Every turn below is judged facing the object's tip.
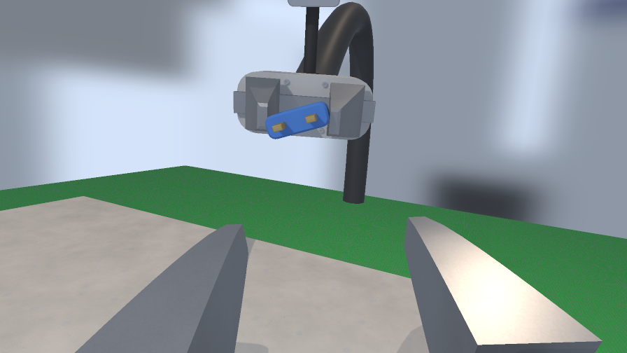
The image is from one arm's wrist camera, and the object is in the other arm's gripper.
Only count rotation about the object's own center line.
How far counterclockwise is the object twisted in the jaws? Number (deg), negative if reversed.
19
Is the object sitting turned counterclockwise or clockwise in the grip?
Counterclockwise
